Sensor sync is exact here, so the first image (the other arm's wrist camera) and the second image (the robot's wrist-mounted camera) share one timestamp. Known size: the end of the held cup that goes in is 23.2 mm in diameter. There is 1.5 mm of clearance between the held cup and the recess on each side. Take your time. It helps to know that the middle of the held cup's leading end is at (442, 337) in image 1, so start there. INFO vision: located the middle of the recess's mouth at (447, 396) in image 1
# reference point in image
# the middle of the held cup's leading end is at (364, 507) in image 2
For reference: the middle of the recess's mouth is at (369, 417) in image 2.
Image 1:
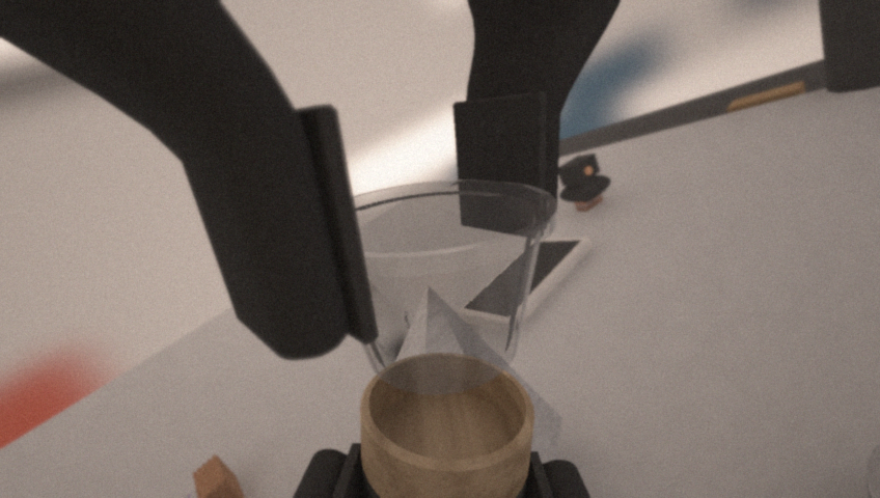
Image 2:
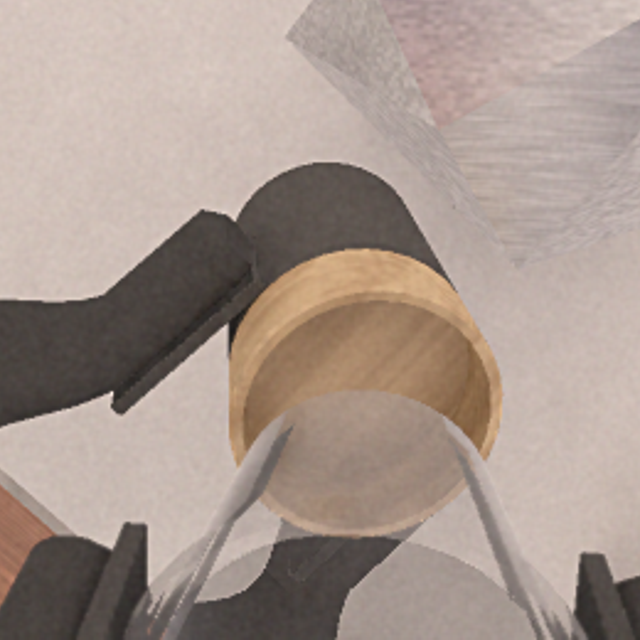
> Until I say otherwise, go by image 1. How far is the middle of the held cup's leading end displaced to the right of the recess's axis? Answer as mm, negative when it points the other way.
-1.3
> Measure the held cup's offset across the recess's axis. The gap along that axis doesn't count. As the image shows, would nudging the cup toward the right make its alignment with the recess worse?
No
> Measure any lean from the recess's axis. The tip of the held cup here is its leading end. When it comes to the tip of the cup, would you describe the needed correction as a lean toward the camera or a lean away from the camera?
Toward
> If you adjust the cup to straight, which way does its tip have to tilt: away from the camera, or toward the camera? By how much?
Toward the camera, 9 degrees
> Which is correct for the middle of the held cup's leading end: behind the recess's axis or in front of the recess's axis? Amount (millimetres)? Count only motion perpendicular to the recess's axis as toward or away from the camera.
2.3 mm in front
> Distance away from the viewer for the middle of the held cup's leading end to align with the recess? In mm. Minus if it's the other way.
2.3
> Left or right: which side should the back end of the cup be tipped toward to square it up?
Right
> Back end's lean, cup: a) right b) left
b
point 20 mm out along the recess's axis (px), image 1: (452, 286)
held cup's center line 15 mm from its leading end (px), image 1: (432, 249)
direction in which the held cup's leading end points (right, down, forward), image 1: [0.10, 0.92, 0.39]
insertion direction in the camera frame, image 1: [-0.03, 0.97, 0.25]
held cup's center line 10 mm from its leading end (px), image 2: (360, 600)
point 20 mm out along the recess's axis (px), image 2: (411, 568)
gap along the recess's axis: 12.2 mm
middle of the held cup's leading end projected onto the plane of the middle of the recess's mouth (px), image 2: (345, 423)
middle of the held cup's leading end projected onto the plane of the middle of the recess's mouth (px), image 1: (439, 404)
